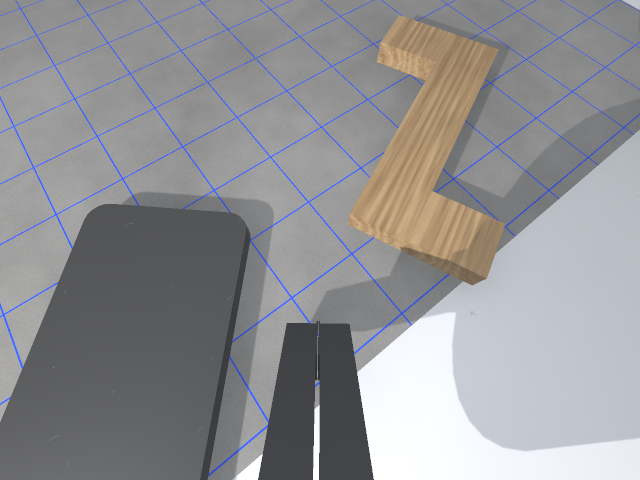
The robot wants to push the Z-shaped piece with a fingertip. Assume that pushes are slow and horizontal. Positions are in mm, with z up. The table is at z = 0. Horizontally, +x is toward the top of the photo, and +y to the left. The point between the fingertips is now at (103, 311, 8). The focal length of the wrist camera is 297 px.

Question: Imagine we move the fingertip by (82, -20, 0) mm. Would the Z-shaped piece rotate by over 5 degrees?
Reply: Yes
